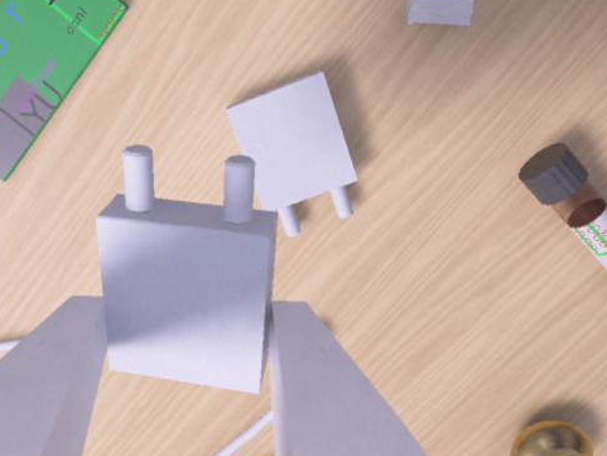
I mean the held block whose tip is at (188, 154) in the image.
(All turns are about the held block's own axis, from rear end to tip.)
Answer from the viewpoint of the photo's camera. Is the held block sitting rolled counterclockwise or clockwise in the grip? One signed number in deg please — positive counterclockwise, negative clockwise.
-12
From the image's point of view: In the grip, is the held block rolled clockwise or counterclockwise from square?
clockwise
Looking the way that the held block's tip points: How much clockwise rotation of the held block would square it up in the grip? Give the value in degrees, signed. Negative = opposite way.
+12
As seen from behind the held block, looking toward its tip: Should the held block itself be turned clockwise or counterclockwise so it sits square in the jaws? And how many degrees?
12 degrees clockwise
